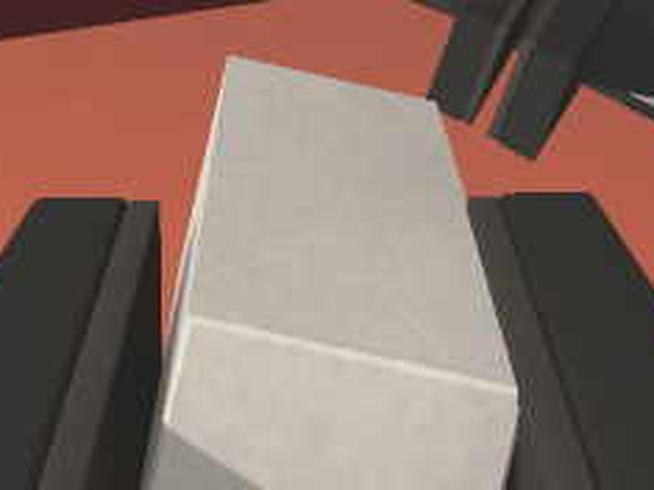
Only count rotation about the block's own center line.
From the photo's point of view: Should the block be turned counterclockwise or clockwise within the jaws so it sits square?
counterclockwise
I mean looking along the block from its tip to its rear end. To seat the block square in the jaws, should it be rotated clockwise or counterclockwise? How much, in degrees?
clockwise, 14°
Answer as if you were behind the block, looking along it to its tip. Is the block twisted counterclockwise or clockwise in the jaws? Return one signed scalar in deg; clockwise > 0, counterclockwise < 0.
14
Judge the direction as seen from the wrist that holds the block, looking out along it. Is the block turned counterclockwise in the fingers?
no
